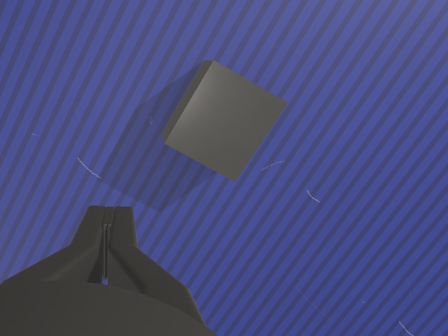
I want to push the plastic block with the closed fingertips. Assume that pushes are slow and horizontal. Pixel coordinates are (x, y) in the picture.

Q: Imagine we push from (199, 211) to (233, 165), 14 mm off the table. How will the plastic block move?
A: It slides, and turns counterclockwise by about 20° (seen from above).
